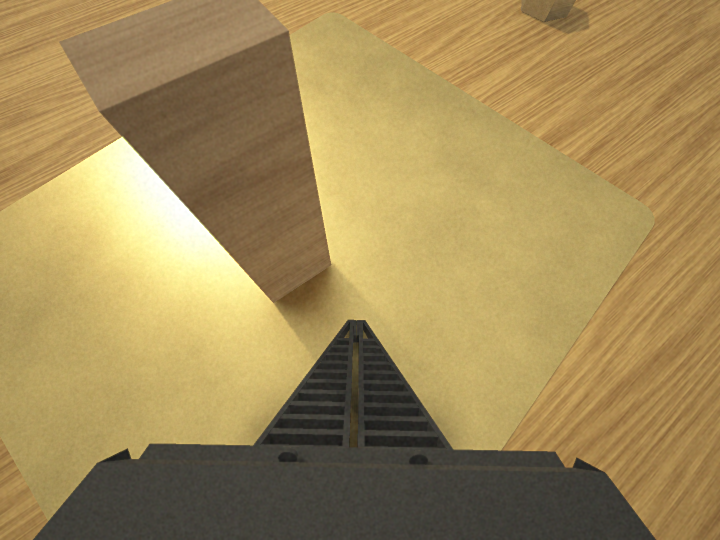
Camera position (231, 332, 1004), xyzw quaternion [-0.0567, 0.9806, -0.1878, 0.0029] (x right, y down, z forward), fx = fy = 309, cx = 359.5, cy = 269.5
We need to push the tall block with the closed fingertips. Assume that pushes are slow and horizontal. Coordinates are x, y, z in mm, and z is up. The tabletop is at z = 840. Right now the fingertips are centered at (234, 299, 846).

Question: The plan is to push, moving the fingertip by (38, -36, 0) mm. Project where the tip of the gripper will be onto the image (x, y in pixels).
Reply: (296, 251)

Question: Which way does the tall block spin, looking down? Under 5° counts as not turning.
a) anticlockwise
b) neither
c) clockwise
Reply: a
